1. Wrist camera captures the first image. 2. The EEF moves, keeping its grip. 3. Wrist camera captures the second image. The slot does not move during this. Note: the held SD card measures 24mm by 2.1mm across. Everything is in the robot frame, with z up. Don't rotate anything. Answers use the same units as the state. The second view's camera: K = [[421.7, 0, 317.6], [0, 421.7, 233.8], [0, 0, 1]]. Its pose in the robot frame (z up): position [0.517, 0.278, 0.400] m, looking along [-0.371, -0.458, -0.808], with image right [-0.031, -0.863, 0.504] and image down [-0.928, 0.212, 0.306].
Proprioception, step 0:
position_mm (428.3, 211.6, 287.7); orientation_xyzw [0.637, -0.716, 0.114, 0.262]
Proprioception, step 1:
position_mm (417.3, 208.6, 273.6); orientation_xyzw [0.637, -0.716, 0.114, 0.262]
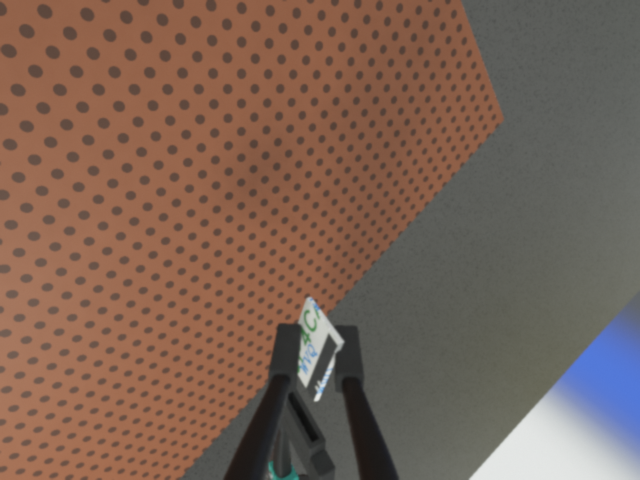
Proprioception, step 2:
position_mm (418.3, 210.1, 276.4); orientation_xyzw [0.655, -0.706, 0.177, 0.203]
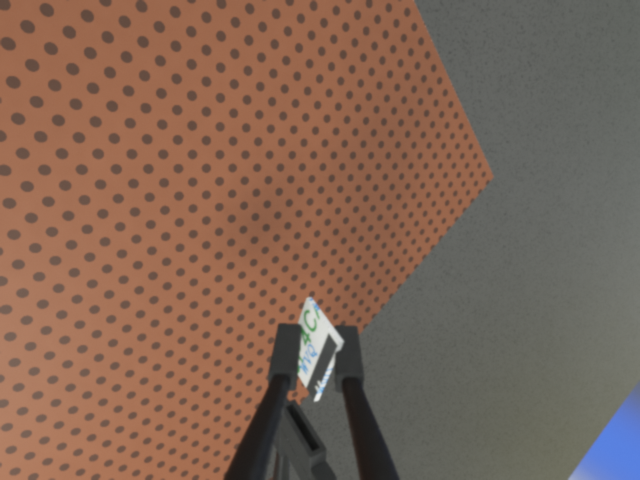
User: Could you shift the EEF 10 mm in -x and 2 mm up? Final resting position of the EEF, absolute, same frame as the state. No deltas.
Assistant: (408.3, 210.1, 278.4)
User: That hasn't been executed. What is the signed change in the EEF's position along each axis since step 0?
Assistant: (-10.0, -1.5, -11.3)
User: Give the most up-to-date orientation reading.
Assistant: [0.655, -0.706, 0.177, 0.203]
